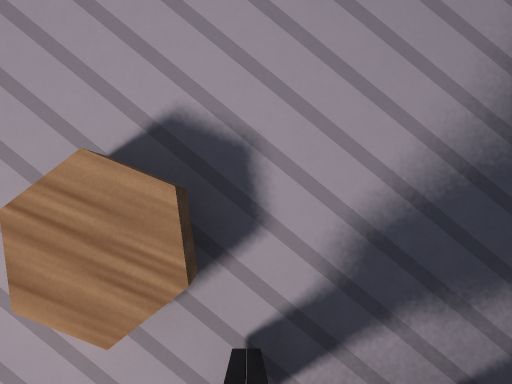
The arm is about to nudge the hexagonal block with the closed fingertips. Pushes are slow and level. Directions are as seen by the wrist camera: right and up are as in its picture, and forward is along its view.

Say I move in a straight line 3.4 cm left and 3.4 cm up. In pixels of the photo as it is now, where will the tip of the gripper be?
(150, 279)

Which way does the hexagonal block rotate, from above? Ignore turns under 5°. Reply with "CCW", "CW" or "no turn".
no turn
